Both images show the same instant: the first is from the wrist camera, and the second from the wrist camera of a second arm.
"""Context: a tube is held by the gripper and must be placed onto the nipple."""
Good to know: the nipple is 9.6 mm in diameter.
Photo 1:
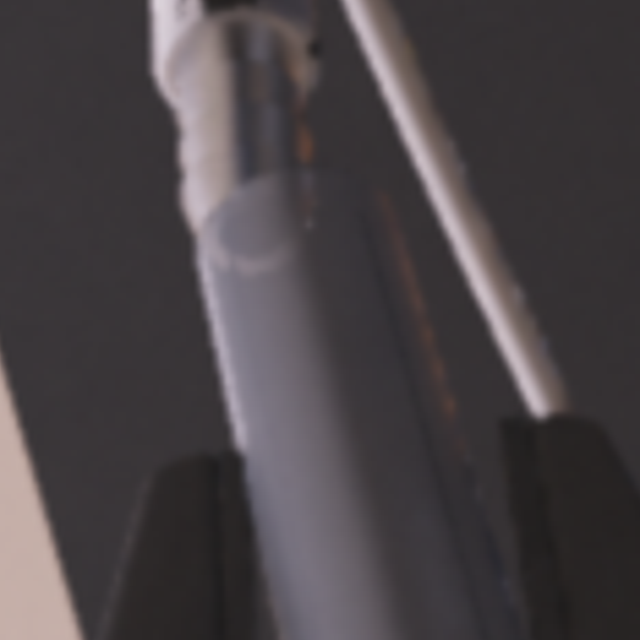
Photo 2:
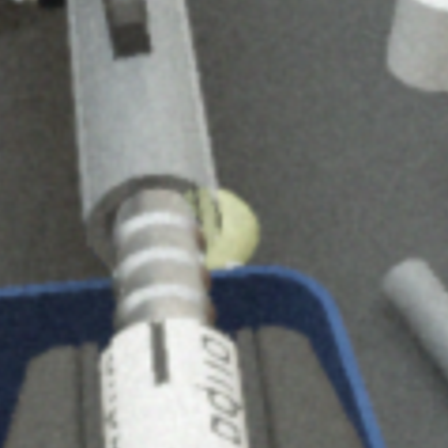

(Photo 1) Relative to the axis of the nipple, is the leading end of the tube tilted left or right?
left
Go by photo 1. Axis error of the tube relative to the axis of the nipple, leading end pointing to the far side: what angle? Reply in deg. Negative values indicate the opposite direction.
1.6
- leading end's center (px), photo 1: [298, 242]
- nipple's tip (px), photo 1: [252, 234]
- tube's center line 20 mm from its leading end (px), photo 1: [350, 443]
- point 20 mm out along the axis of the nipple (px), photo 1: [268, 443]
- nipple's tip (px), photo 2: [155, 216]
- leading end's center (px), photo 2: [153, 227]
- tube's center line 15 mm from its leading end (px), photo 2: [142, 139]
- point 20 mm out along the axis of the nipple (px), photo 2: [142, 84]
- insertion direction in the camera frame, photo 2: [0.05, 0.76, -0.65]
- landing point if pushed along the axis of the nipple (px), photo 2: [154, 239]
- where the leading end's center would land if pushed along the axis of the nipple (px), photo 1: [296, 226]
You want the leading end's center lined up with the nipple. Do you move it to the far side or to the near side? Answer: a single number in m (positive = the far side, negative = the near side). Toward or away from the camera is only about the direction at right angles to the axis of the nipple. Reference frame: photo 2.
-0.0032
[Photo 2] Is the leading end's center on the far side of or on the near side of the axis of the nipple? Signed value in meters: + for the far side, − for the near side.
0.0032
